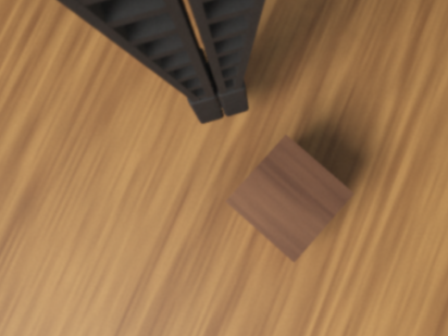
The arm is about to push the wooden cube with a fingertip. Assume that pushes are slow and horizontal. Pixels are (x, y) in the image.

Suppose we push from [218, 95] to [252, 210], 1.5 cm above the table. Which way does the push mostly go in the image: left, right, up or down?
down

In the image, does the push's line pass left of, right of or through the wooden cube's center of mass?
Left of it

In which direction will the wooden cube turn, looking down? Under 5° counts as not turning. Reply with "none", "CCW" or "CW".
CCW
